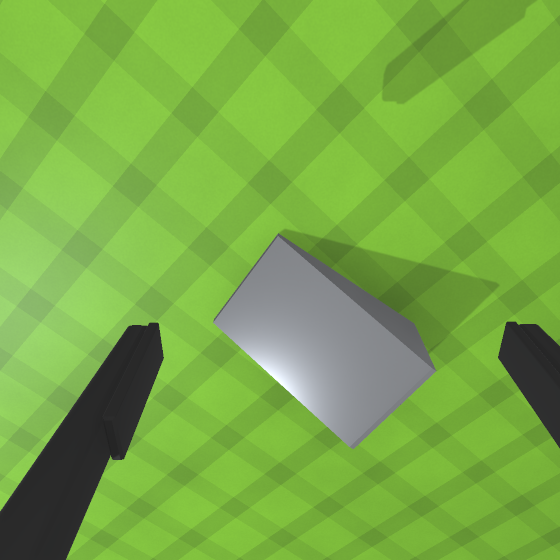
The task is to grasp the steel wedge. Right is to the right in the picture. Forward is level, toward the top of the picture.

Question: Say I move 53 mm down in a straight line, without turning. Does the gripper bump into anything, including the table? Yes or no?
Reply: No
